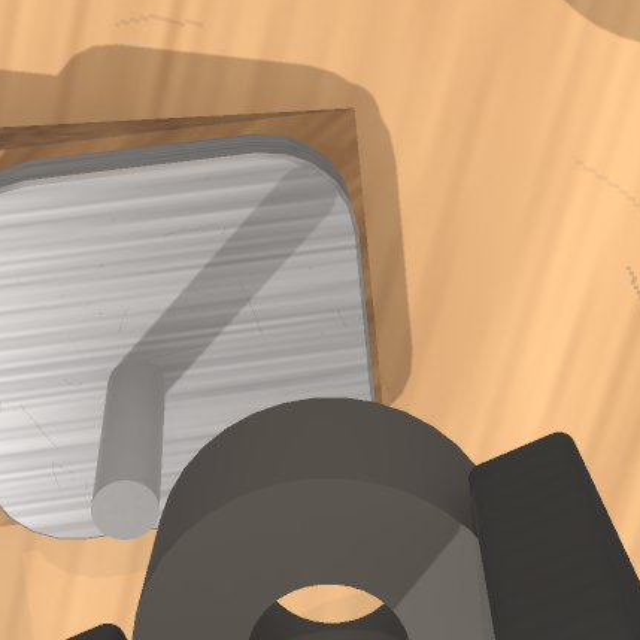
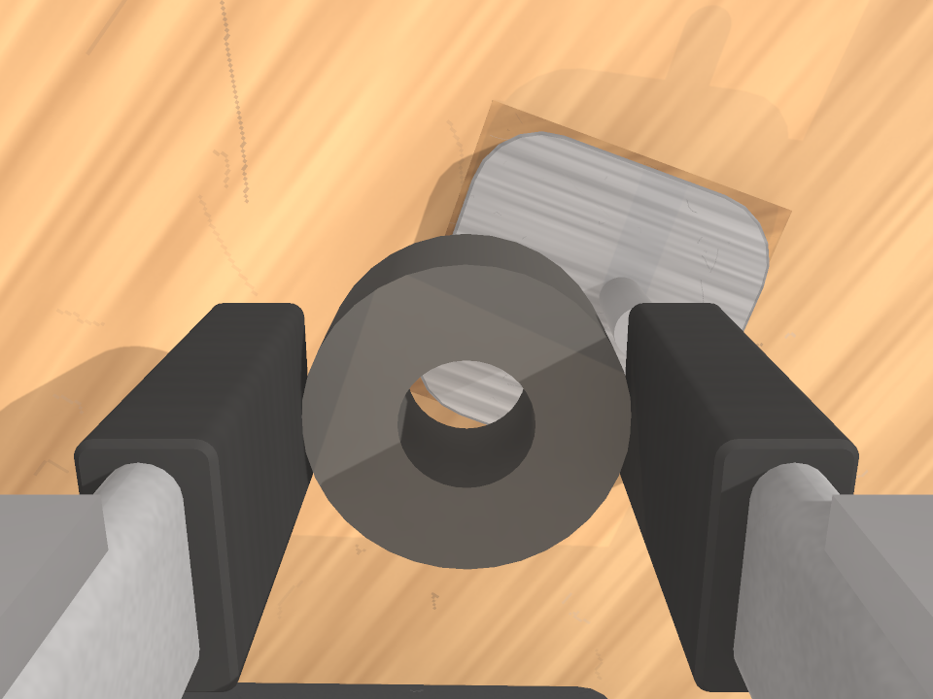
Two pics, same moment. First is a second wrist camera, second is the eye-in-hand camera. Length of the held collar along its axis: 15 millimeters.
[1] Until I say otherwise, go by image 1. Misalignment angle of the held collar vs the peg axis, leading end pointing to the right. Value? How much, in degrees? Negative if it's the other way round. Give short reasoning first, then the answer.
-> Leading end at (331, 557)
10 mm back along its center line: (329, 620)
If it were straight, that would be at (341, 625)
The difference has a component of 11.7 px to the left
At about 11.35 px/mm, that's 11.7 / 11.35 = 1.0 mm
Its rear end leans asin(1.0 / 10) = 6° that way, so its leading end points to the right
Answer: +6
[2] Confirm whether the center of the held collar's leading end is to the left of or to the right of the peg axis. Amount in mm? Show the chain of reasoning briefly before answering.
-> Leading end at (331, 557), peg at (125, 510)
Gap along the axis ≈ 25.3 mm
Pushed straight on, it lands at (311, 423)
Its miss has a component of 188.0 px to the right
Scale that way ≈ 8.95 px/mm
Offset = 188.0 / 8.95 = 21.0 mm
Answer: 21.0 mm right
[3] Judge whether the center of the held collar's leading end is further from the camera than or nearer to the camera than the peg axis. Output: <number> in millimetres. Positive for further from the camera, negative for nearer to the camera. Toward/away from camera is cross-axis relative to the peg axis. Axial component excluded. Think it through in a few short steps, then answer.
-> Image 1: leading end at (331, 557), peg at (125, 510)
Image 2: leading end at (466, 373), peg at (641, 333)
Let g be the gap along the axis, d the offset away from image 1's camera, and s the offset to the right in image 1
s ≈ 21.0 mm
In image 1 it looks 3.4 mm out along the axis: 0.54 g + 0.83 d - 0.1 s = 3.4
In image 2 it looks -6.0 mm out along the axis: 0.23 g - 0.53 d - 0.82 s = -6.0
Solving: g = 25.6 mm, d = -10.0 mm
Answer: -10.0
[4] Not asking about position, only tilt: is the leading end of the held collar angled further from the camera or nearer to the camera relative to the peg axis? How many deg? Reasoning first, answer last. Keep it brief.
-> If it were straight, the held collar would be seen about 35° from end-on
It's seen about 31° from end-on
Its rear end leans 35 - 31 = 4° nearer to the camera, so its leading end points further from the camera
Answer: 4° further
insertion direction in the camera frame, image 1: [-0.11, -0.29, 0.95]
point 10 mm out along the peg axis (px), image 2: (650, 348)
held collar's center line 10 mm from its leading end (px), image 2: (466, 405)
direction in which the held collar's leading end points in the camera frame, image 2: [0.00, -0.32, 0.95]
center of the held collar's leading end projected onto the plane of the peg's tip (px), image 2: (478, 330)
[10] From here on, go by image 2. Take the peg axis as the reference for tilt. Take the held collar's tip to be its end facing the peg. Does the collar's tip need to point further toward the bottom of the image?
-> Yes
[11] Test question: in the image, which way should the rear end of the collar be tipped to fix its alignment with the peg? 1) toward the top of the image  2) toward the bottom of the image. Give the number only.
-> 1
